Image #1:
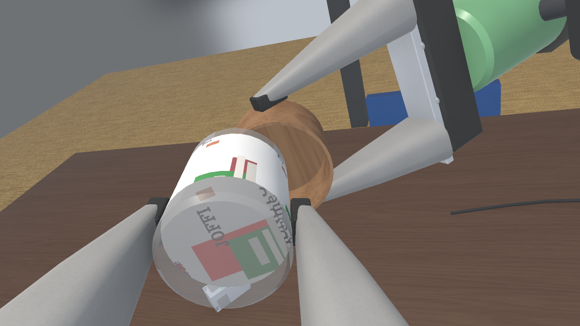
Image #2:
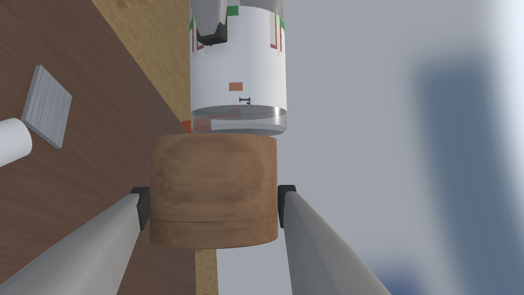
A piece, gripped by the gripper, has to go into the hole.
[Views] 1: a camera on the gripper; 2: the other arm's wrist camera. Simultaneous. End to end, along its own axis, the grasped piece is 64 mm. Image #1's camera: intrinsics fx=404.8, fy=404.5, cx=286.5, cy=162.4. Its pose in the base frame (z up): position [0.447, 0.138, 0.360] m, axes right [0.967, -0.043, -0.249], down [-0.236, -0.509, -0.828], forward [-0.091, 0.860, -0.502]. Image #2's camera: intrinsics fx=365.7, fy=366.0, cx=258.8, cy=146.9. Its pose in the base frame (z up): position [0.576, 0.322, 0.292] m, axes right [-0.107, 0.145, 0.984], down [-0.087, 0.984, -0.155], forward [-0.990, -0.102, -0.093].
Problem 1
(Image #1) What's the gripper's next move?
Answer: Move the piece 19 mm right. Then guide it straight in.
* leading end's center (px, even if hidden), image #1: (238, 172)
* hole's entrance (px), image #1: (278, 174)
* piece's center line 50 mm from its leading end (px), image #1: (227, 233)
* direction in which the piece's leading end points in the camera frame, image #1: [-0.04, -0.40, 0.92]
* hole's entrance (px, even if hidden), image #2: (214, 140)
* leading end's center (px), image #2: (239, 133)
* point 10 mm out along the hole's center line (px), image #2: (214, 117)
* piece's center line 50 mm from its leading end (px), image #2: (237, 29)
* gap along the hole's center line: 5 mm
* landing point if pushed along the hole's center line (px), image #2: (239, 144)
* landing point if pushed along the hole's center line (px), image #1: (239, 168)
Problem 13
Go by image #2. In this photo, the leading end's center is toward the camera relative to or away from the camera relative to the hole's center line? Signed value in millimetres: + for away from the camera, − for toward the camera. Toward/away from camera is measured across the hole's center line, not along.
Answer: 15
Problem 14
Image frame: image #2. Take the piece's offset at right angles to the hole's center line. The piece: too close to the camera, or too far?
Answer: Too far
